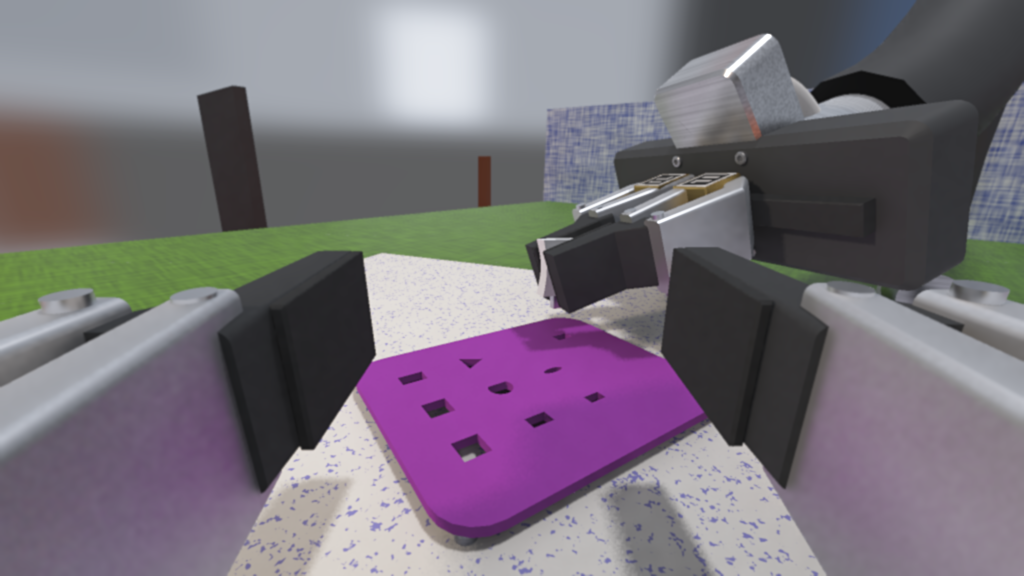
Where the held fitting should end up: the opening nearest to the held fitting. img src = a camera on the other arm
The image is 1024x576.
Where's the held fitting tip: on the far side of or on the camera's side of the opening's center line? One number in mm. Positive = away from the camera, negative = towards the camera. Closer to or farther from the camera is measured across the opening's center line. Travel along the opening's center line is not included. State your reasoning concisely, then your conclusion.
Leading end at (558, 307), opening at (562, 336)
Gap along the axis ≈ 11.9 mm
Pushed straight in, it lands at (556, 335)
Its miss has a component of 0.7 px away from the camera
Scale that way ≈ 1.0 px/mm
Offset = 0.7 / 1.0 = 0.7 mm
So: +0.7

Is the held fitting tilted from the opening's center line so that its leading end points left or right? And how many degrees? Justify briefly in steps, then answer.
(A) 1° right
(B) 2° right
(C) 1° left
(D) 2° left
Leading end at (558, 307)
20 mm back along its center line: (559, 256)
If it were straight, that would be at (561, 257)
The difference has a component of 1.9 px left
At about 2.63 px/mm, that's 1.9 / 2.63 = 0.7 mm
Its tail end leans asin(0.7 / 20) = 2° that way, so its leading end points right
So: B
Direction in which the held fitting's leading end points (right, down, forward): [0.00, 0.98, 0.18]
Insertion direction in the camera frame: [-0.02, 0.96, 0.29]
